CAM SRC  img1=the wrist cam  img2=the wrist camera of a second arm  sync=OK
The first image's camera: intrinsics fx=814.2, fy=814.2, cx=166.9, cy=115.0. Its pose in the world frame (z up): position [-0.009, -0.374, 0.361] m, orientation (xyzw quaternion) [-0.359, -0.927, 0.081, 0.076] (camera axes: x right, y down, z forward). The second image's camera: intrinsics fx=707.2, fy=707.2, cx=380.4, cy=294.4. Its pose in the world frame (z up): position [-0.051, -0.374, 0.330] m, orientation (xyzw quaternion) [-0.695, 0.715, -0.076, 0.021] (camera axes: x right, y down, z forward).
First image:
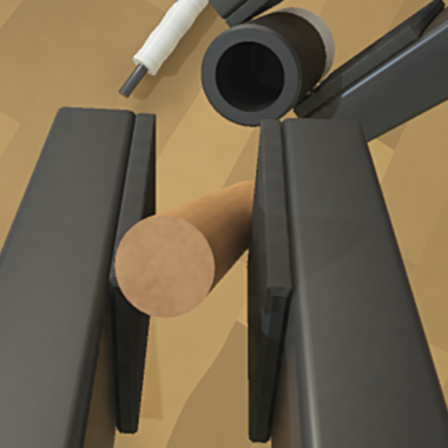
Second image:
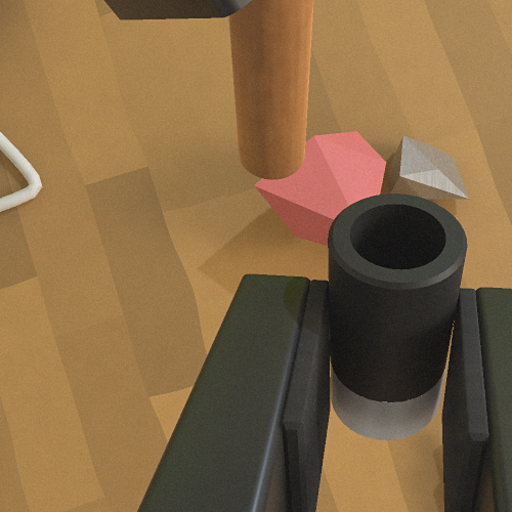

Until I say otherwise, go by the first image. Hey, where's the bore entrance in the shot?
(249, 76)
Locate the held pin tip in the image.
(249, 206)
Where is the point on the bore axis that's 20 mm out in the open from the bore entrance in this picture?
(194, 111)
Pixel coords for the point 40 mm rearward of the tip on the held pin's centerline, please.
(189, 248)
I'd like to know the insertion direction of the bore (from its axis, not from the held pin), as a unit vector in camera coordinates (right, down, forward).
[0.35, -0.20, 0.91]
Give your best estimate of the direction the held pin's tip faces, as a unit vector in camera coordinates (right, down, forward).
[0.21, 0.03, 0.98]
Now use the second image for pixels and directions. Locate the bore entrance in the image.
(398, 235)
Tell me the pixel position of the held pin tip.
(271, 153)
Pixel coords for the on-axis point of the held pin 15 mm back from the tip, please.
(271, 30)
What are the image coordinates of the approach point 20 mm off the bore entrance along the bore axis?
(416, 13)
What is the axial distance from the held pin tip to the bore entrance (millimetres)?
1.0 mm
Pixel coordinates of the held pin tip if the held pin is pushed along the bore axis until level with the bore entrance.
(272, 161)
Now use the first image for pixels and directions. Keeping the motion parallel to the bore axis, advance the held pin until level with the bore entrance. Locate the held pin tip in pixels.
(251, 204)
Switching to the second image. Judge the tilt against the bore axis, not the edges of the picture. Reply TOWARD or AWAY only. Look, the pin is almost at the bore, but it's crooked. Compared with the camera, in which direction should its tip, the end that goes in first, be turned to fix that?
TOWARD
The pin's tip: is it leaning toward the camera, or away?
away
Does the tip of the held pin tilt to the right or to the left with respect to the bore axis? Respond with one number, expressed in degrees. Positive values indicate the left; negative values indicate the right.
4
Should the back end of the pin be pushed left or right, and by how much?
Left, 4°
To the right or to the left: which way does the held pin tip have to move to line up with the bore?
Right
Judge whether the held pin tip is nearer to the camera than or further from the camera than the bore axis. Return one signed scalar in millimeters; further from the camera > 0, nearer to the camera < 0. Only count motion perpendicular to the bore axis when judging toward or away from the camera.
10.6
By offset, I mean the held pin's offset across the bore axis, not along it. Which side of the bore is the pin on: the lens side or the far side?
the far side
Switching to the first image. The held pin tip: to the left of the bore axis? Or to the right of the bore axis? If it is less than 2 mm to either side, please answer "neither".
neither
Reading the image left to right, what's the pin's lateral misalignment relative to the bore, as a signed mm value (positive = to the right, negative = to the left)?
+0.7 mm
